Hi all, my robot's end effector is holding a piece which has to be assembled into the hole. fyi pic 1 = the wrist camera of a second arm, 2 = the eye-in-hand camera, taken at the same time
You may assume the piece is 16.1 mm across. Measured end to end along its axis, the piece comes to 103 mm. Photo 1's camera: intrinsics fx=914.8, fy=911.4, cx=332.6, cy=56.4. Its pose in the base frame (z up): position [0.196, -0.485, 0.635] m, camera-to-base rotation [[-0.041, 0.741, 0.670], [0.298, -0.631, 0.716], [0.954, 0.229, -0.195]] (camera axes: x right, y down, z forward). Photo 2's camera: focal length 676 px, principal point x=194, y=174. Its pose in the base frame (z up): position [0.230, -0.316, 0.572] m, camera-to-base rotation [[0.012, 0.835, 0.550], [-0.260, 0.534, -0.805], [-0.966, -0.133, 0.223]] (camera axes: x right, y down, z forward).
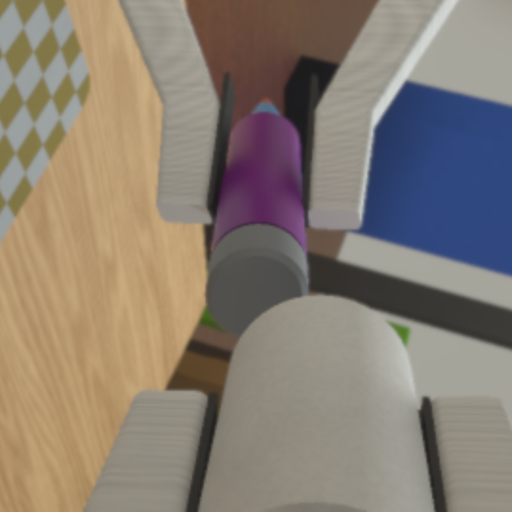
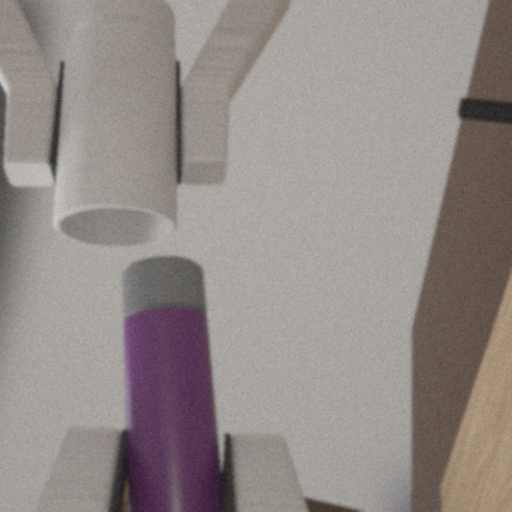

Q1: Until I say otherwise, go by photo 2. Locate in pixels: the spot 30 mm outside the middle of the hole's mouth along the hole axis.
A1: x=111, y=373
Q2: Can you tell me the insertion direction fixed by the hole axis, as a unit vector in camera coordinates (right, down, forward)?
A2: [-0.02, -0.91, 0.42]
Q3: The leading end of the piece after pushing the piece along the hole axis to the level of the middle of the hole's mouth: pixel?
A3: x=162, y=216
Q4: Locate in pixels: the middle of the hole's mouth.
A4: x=115, y=228
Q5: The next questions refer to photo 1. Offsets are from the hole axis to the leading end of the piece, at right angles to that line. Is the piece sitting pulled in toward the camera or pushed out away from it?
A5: Pulled in toward the camera, 6.2 mm.
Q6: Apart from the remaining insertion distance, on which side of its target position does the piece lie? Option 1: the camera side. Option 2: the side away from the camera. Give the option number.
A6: 1
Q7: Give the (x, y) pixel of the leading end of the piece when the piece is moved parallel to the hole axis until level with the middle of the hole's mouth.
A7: x=250, y=332
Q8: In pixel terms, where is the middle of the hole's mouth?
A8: x=320, y=379
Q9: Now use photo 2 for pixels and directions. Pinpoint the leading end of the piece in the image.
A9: x=162, y=269
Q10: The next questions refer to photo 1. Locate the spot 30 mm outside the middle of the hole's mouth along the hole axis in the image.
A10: x=322, y=289
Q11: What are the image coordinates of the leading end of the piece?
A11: x=256, y=297
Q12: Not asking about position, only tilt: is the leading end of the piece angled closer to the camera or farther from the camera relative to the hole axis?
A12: farther
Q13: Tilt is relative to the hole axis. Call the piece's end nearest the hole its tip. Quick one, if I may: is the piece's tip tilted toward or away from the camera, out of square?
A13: Away
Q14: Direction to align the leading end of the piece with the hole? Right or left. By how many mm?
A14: right, 10.6 mm
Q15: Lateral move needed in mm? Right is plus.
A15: 10.6 mm
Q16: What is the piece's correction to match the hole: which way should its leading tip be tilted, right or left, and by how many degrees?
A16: Left, 4 degrees
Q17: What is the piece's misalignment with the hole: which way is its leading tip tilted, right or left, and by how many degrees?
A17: Right, 4 degrees
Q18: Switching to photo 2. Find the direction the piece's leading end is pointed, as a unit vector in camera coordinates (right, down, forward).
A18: [-0.08, -0.87, 0.48]
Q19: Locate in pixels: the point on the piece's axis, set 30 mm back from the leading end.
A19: x=172, y=430
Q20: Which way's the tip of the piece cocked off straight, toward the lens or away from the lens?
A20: Away
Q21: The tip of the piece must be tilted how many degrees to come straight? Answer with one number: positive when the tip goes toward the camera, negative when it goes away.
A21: +4°
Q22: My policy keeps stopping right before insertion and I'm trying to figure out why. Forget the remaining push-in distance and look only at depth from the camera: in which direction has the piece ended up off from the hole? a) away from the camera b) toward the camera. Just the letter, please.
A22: b
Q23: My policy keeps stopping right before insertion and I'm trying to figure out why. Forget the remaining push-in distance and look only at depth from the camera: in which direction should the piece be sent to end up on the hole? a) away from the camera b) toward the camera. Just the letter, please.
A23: a
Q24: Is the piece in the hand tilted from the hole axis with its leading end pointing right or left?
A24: left
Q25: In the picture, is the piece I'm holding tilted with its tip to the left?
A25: Yes
